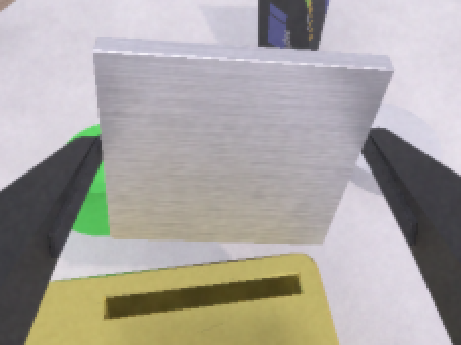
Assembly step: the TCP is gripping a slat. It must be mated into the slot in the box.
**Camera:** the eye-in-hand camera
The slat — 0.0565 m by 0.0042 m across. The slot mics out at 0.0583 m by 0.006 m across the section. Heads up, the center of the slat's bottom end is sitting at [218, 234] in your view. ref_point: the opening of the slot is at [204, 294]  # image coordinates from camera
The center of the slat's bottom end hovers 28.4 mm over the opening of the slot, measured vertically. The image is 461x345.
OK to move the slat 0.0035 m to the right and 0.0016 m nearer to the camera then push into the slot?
No. That move goes the wrong way. Tilt the slat's upper end 3.6° to the left and 3.7° further from the camera, pivoting on its leading end. Turn it 6.5° anticlockwise, as seen from its upper end. Shift the slat 0.0035 m to the left and 0.0016 m nearer to the camera. Then slide it straight in.
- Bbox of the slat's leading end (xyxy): [110, 224, 322, 245]
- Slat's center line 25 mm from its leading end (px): [227, 180]
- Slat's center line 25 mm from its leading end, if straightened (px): [220, 174]
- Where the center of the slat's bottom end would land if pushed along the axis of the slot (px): [216, 289]
